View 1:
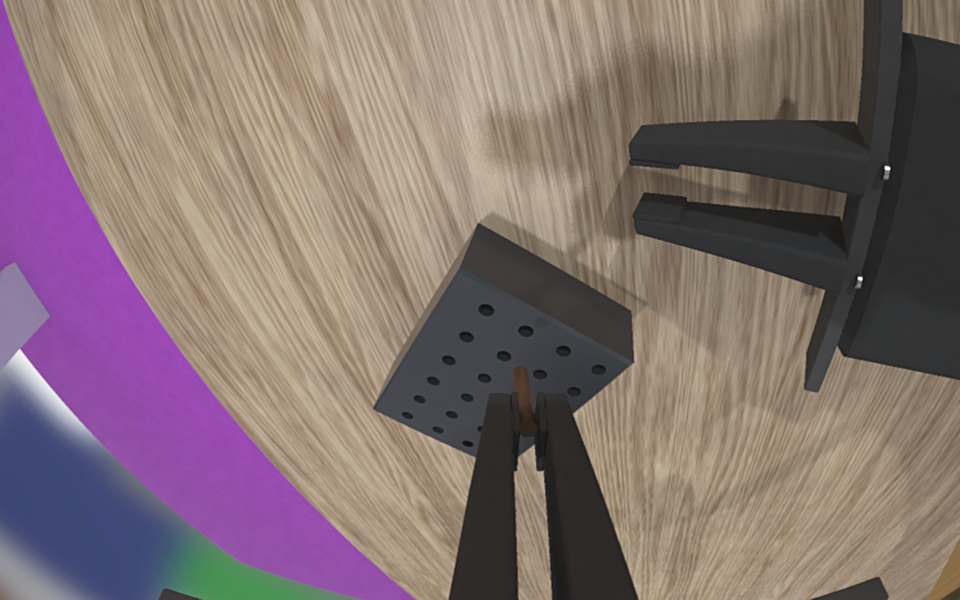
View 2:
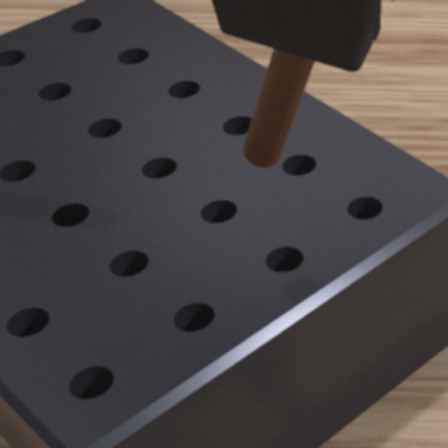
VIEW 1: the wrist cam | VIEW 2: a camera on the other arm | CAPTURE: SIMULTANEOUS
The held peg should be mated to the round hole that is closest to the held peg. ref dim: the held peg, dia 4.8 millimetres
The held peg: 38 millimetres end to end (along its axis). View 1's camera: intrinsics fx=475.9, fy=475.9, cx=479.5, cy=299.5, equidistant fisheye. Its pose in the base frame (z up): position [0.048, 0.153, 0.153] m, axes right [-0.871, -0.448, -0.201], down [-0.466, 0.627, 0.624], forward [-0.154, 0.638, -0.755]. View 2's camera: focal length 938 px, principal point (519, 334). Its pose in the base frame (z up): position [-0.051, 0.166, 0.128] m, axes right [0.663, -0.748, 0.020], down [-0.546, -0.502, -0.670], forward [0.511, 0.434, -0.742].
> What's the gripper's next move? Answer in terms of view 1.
Tilt the held peg's tail end 7° left and 27° away from the camera, pivoting on its leading end. Shift the held peg 0.8 mm left and 0.8 mm away from the camera. Then guide it straight in.
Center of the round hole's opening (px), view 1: (525, 331)
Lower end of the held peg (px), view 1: (520, 372)
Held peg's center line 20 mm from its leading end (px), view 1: (523, 398)
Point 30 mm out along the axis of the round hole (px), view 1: (512, 396)
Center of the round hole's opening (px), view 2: (284, 259)
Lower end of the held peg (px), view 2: (261, 152)
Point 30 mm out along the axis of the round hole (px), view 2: (244, 84)
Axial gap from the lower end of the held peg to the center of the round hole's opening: 20.4 mm
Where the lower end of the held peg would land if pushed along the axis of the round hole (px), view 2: (286, 264)
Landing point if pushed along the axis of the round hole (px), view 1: (528, 329)

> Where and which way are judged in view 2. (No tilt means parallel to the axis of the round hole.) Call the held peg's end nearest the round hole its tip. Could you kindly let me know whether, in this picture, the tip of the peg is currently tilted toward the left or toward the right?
The tip is tilted toward the left.
